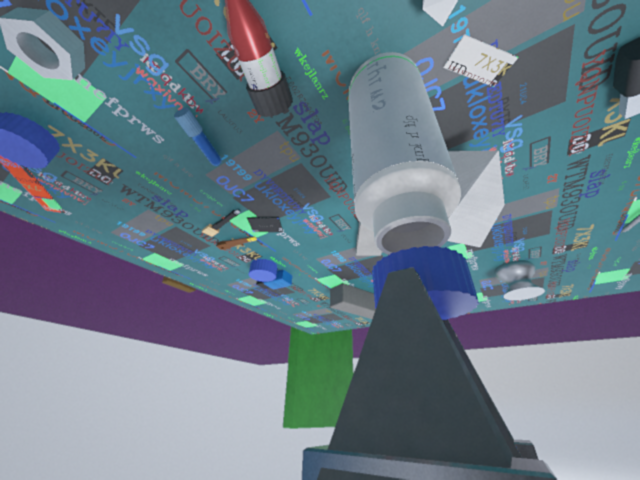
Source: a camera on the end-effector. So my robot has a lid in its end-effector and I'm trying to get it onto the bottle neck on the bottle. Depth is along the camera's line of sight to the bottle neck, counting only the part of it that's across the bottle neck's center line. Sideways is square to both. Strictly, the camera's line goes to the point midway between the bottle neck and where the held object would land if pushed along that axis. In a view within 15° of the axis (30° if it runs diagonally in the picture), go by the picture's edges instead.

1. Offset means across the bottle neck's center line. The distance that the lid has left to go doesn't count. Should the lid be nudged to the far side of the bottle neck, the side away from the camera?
No
